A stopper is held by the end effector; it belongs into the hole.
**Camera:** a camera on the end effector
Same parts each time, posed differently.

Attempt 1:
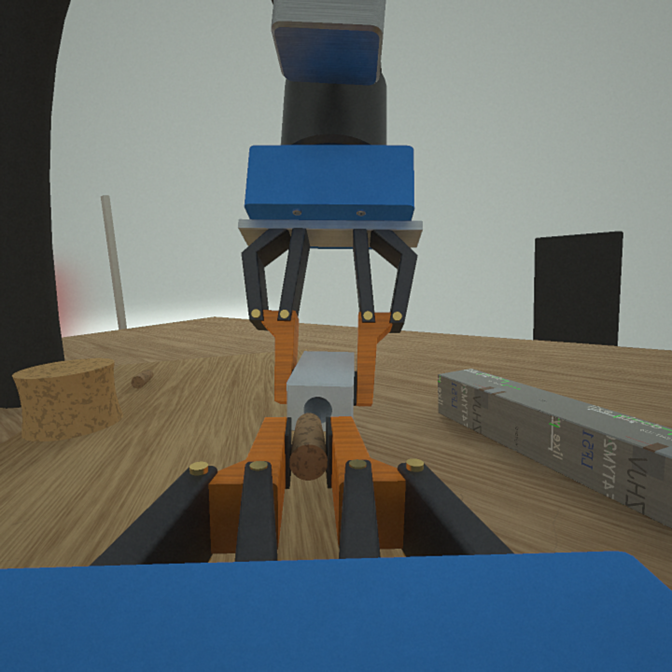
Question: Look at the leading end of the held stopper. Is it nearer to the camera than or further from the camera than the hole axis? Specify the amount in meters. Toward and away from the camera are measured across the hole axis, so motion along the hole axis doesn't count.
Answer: Nearer, 0.0005 m
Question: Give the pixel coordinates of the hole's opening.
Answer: [317, 410]
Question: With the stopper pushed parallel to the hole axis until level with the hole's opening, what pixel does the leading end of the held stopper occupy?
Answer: [313, 408]
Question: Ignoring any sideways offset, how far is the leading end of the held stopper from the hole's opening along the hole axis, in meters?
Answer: 0.0202 m

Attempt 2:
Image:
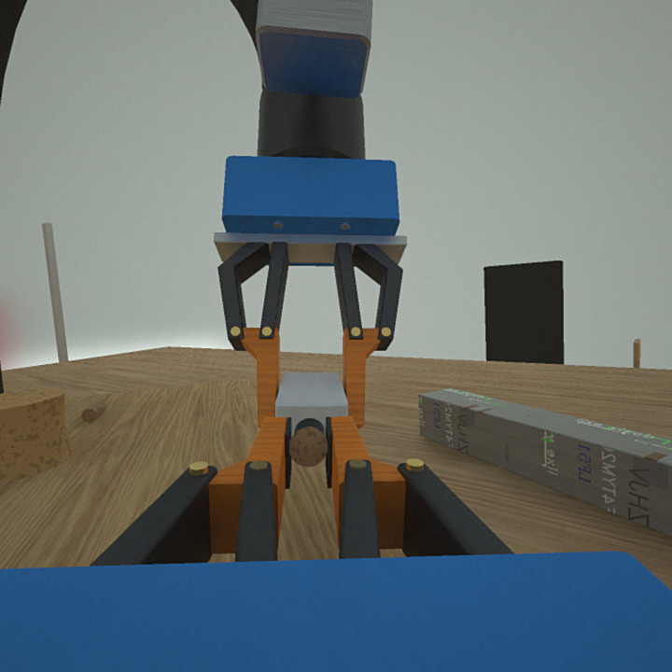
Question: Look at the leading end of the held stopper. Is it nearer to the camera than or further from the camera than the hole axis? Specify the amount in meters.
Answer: Further, 0.0016 m
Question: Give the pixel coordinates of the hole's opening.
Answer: [309, 433]
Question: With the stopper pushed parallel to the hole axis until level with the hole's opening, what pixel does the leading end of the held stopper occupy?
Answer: [309, 436]
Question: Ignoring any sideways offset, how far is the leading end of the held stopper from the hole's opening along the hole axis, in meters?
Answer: 0.0043 m
